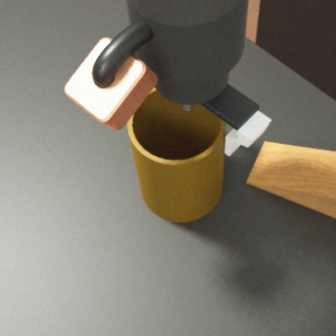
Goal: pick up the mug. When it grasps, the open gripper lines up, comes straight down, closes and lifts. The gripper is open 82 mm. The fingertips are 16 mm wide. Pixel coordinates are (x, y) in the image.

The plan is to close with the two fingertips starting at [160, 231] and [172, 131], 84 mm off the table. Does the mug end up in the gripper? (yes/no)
yes
